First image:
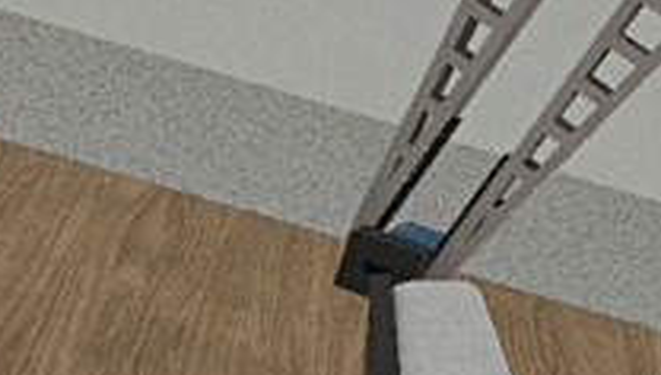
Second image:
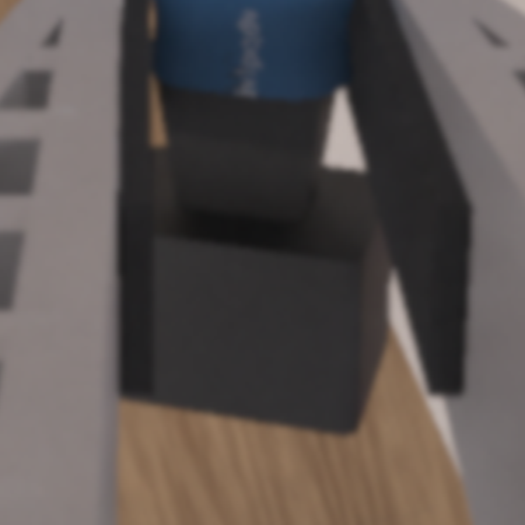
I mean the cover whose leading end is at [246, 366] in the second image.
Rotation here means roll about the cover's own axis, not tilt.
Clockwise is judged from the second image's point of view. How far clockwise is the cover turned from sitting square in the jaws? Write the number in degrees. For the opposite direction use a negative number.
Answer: 16
